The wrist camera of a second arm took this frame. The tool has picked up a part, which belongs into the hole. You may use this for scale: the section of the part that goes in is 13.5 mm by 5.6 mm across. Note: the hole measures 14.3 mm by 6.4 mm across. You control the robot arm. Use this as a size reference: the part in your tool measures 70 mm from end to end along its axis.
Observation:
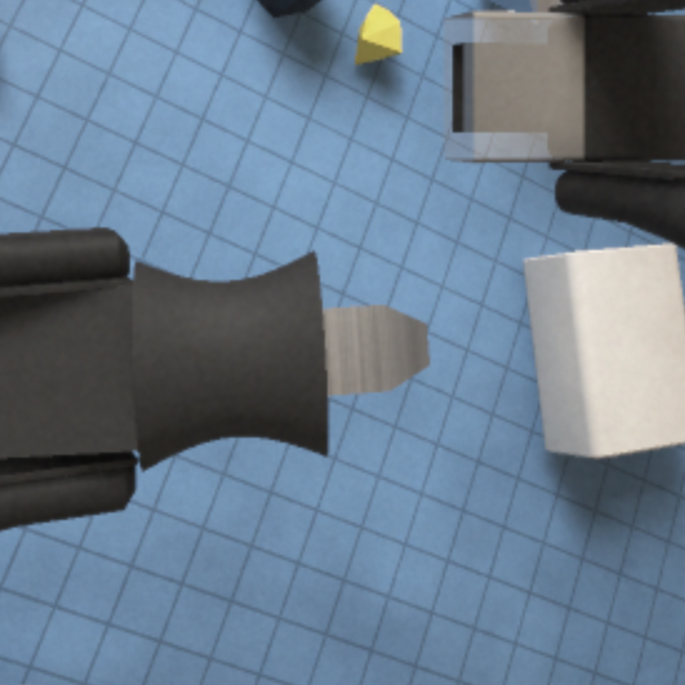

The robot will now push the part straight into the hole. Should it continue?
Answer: No. Swing the part's tail end 2° toward the top of the picture and 7° nearer to the camera, pivoting on its leading end. Roll it 11° clockwise, as seen from its tail end. Move the part 41.2 mm toward the top of the picture and 5.2 mm nearer to the camera. Then guide it straight in.

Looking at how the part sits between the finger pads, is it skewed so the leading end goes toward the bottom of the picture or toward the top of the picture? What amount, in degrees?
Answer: up, 1°

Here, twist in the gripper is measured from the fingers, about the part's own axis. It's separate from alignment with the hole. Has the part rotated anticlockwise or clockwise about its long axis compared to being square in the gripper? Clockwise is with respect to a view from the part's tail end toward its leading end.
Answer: anticlockwise

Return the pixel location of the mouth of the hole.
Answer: (457,88)

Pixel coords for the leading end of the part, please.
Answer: (427,344)

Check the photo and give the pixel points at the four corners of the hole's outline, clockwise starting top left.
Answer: (451,44), (464,42), (464,132), (451,132)

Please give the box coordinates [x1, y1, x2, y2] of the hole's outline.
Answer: [451, 42, 464, 132]

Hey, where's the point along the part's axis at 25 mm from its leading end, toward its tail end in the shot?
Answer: (272,355)

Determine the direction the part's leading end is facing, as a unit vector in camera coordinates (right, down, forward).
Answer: [0.99, -0.05, 0.11]

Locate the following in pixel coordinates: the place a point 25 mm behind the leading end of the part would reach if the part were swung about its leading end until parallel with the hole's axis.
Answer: (274,351)

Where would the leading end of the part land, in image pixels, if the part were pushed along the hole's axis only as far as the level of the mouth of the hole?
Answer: (455,343)

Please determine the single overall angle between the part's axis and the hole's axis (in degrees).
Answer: 7°
